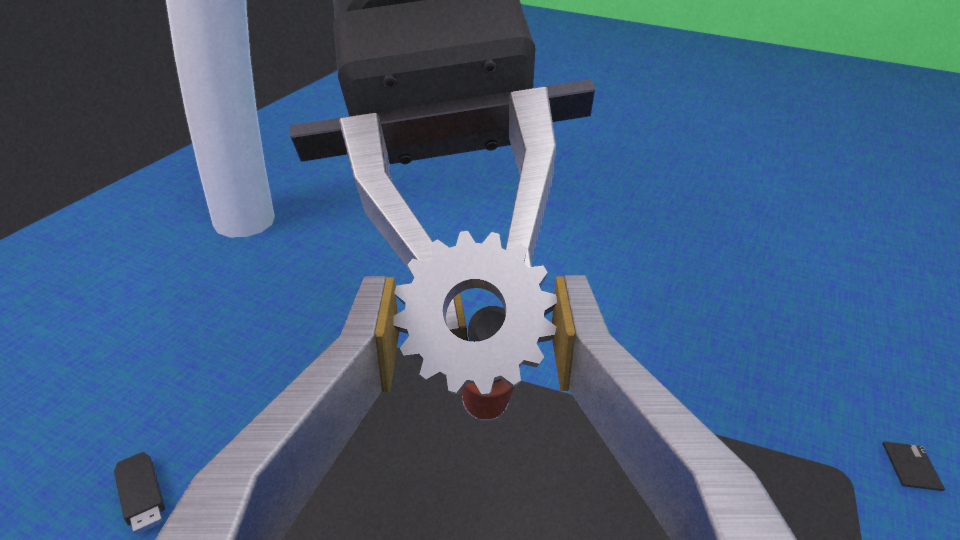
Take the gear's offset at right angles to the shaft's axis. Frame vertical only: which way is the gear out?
Toward the top

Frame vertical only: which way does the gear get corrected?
Toward the bottom

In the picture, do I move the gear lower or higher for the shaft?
Move it lower in the picture.

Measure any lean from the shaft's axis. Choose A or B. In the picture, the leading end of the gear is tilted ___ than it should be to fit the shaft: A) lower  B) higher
B

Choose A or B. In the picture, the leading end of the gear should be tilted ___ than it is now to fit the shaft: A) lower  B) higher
A

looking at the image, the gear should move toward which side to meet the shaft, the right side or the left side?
the right side

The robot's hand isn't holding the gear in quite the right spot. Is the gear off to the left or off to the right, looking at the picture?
It's off to the left.

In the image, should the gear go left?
No
